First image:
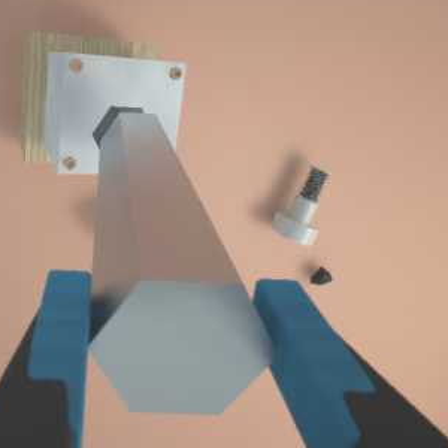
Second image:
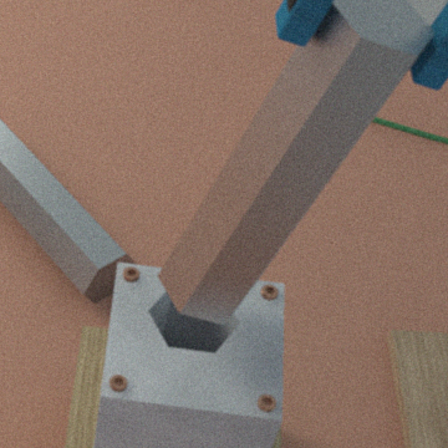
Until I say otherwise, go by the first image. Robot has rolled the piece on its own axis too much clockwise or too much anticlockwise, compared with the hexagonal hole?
anticlockwise
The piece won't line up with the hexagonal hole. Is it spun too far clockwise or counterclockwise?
It's spun 3° too far counterclockwise.
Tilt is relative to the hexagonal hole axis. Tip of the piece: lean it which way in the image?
Left
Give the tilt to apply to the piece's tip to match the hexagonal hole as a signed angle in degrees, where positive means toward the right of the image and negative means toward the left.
-16°
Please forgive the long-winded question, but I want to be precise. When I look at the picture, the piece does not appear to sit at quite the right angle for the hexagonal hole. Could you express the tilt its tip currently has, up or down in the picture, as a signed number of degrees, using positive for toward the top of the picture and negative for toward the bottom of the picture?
+4°
